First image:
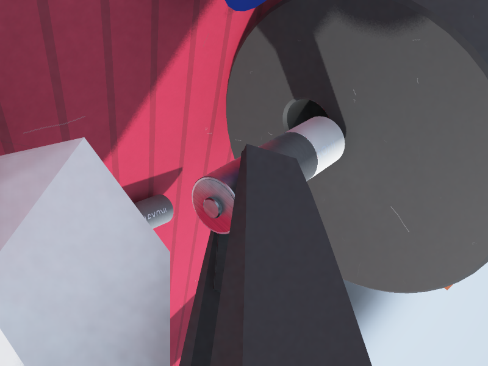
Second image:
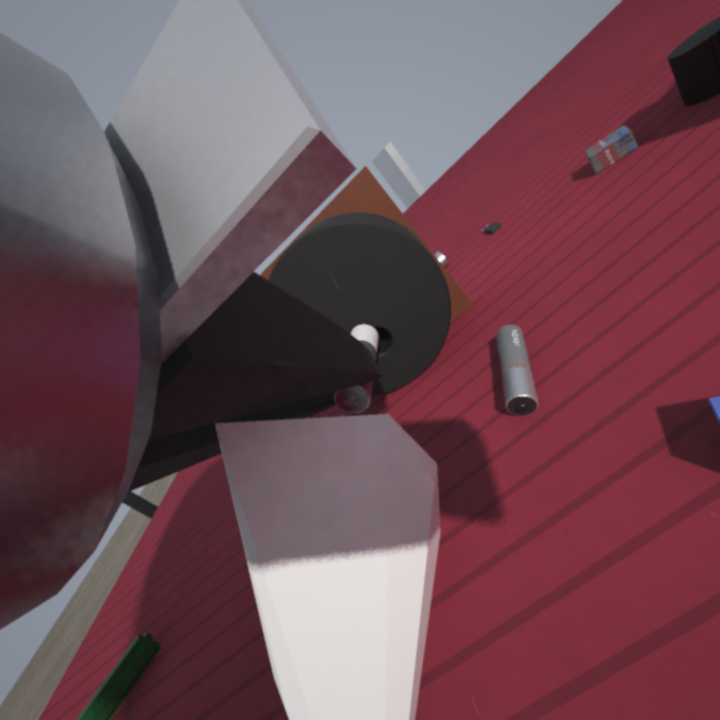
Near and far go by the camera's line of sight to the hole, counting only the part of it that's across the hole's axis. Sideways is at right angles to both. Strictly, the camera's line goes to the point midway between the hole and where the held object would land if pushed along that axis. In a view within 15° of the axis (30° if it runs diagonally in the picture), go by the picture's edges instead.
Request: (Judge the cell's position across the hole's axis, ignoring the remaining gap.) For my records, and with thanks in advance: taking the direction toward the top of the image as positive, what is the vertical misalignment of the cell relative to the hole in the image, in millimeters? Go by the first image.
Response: -6.2 mm

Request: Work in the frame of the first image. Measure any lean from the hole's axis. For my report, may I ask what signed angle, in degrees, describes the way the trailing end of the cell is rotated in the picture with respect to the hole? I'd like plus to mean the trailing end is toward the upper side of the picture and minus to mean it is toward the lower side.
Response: +2°

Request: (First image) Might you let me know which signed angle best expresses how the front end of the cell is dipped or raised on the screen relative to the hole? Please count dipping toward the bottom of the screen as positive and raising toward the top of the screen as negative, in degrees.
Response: +2°

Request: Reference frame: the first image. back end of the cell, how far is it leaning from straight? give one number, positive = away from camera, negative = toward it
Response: -6°

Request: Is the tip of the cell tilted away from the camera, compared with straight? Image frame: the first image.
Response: Yes

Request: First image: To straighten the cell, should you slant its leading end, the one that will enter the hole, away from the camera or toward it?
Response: toward

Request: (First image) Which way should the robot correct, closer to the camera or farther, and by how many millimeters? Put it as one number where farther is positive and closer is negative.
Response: +4.8 mm

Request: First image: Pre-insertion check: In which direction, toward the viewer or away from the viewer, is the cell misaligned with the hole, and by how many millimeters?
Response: Toward the viewer, 4.8 mm

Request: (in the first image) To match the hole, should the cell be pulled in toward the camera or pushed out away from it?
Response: Pushed out
